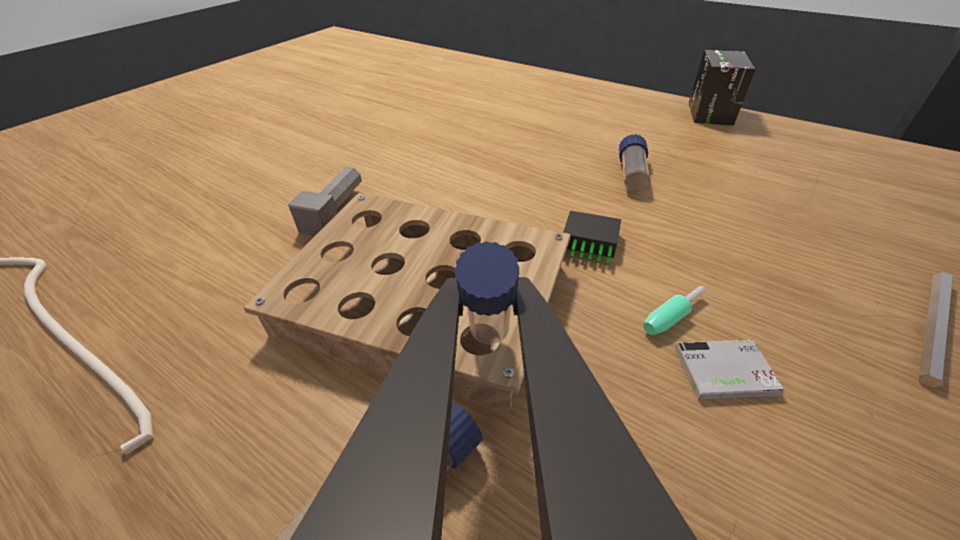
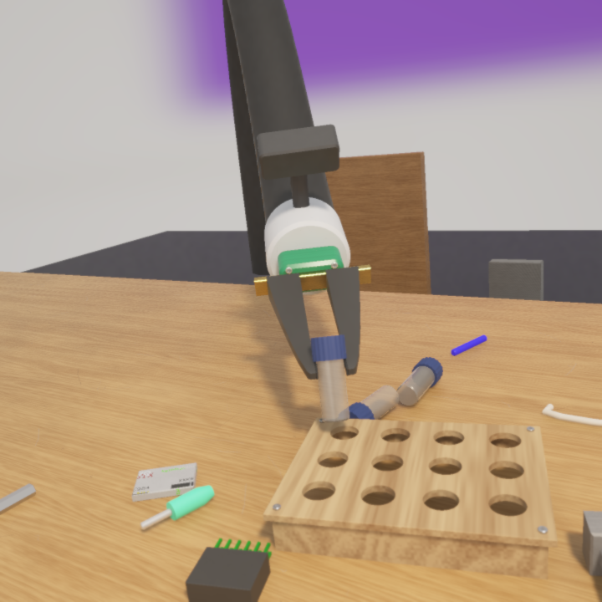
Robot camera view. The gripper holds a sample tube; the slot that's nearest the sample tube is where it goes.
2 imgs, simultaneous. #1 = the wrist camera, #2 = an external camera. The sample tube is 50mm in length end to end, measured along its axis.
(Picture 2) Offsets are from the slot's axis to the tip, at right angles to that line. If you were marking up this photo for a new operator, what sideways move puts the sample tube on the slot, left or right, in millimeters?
Right, 4.3 mm
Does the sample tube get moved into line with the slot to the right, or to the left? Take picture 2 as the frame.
right
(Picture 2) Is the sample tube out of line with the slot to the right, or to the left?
left
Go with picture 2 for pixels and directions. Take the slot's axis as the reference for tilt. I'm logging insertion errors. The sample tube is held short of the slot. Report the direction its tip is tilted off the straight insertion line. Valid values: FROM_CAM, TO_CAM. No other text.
TO_CAM
